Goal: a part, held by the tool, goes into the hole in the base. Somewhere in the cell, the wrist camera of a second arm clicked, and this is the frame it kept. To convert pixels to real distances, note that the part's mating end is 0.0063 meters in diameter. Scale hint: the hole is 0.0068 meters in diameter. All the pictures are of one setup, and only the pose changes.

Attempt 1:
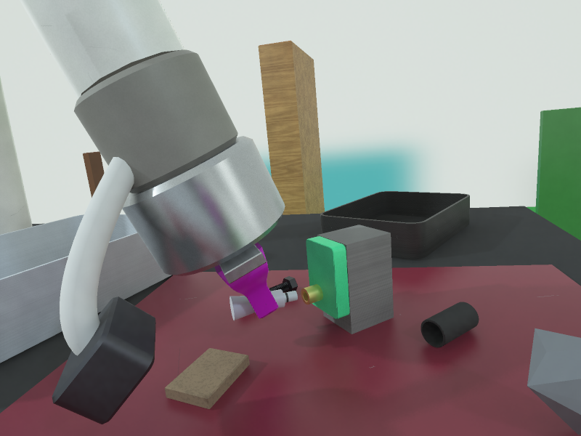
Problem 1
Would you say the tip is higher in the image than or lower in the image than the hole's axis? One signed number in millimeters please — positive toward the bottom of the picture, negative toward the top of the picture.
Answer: -2.5
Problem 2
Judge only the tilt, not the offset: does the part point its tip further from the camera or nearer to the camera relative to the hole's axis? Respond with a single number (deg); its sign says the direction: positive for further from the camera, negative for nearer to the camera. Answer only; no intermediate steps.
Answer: -9.4

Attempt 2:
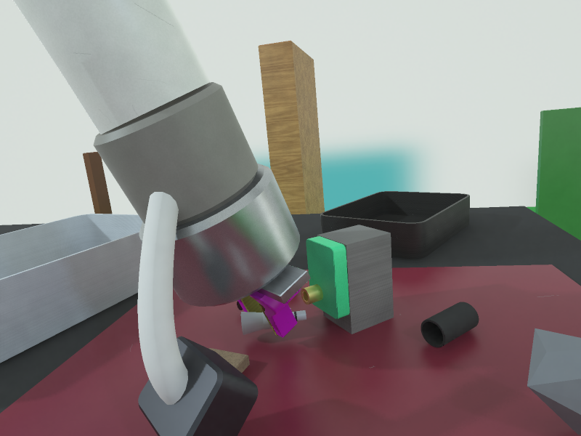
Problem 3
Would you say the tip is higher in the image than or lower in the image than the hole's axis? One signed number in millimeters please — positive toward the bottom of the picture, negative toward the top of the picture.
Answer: 11.4
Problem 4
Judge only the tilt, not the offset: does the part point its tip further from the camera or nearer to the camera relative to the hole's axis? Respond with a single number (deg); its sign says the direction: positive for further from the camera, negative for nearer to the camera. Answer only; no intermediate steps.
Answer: -21.9

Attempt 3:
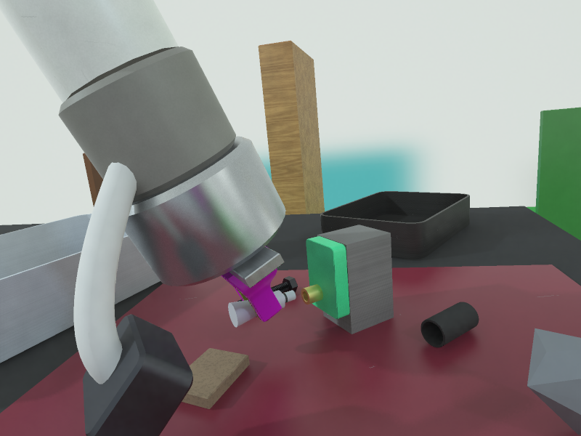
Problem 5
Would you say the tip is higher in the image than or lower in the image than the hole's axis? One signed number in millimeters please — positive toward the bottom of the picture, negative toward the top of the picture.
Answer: -3.3

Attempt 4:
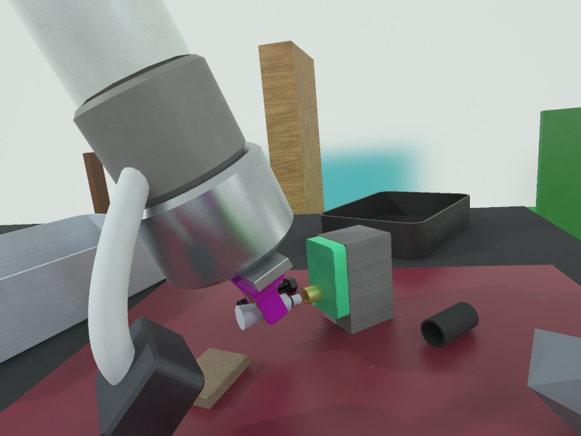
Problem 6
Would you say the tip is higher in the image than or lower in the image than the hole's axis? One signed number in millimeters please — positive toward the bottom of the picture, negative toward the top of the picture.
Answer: 0.0
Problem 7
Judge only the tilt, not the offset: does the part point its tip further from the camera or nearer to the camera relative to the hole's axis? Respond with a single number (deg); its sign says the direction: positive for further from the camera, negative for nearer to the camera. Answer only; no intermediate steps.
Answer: 0.1

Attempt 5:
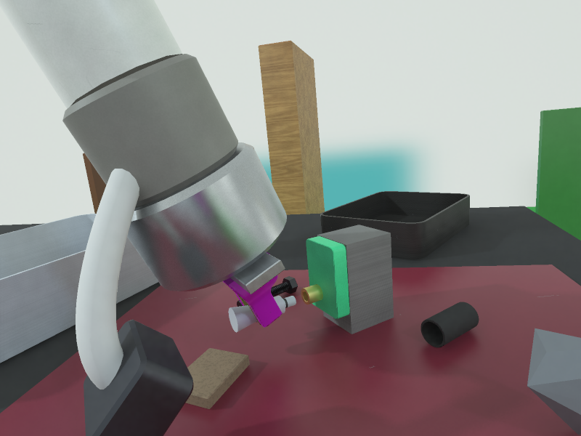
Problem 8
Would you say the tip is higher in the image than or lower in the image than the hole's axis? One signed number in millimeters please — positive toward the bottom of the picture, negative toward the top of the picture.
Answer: 0.0
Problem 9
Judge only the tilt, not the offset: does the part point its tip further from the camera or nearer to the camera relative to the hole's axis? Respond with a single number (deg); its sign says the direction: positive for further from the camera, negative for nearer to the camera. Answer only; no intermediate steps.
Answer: 0.0

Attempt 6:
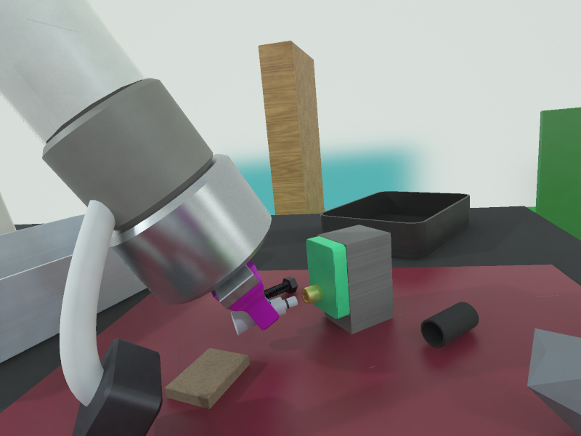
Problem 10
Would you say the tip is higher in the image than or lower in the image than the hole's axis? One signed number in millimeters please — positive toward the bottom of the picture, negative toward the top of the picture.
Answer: 0.5
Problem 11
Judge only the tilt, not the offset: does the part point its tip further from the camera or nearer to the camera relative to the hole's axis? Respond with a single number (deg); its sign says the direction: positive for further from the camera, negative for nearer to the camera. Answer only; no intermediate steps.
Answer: -11.6

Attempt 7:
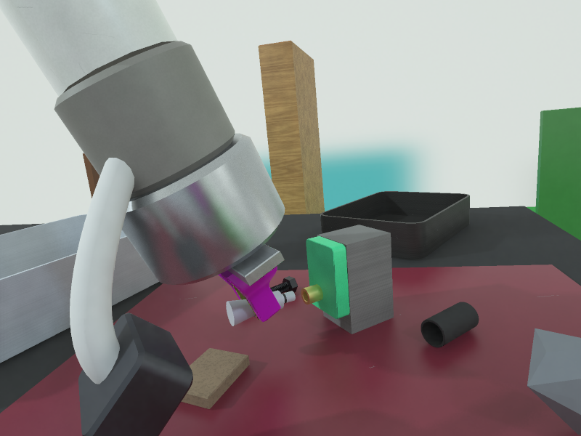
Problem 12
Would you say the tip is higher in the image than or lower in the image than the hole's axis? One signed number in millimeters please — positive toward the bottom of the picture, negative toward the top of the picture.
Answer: -2.9
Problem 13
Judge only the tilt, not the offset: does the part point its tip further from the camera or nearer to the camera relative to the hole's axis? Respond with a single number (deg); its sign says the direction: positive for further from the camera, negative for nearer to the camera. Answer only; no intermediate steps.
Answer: -2.2
